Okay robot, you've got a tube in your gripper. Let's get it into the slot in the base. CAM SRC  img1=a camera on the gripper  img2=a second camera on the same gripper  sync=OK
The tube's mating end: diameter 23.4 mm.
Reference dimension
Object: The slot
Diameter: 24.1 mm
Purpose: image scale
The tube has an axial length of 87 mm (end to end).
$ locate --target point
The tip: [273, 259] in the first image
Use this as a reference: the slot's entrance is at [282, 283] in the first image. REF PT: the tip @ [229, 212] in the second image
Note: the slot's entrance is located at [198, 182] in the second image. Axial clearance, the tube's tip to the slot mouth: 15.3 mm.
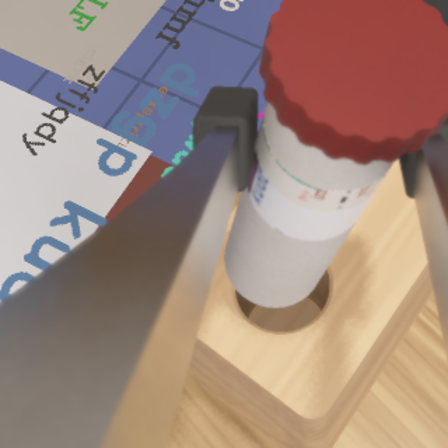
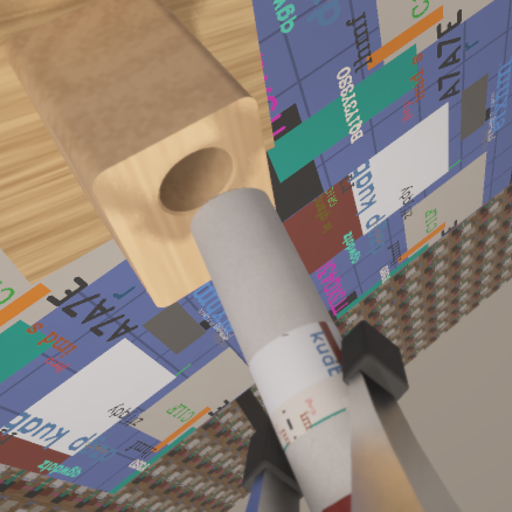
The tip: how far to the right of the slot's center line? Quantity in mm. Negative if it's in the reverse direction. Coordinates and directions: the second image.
1.6
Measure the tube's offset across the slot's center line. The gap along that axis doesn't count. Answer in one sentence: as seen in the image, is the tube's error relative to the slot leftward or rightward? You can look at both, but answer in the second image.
Its error is rightward.
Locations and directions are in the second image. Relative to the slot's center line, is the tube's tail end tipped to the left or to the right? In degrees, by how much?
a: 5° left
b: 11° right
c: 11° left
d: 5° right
c
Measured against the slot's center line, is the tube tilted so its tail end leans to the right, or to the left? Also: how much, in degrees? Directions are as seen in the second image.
left, 11°
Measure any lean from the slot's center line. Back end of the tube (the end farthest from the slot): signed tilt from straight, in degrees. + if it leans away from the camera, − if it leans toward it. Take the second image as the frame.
2°
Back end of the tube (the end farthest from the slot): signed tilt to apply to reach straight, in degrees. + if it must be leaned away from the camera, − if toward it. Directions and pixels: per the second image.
-2°
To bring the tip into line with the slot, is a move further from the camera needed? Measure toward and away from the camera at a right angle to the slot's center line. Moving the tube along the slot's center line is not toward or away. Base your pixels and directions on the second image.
yes
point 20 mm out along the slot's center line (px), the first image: [279, 251]
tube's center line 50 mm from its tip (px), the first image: [315, 166]
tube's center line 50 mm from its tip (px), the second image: [304, 372]
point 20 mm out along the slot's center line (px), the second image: [234, 228]
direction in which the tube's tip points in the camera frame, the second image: [-0.43, -0.76, 0.48]
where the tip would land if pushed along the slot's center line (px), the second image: [202, 178]
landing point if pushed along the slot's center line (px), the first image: [275, 283]
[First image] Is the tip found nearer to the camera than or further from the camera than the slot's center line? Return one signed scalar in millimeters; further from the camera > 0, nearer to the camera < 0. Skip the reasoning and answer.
0.2
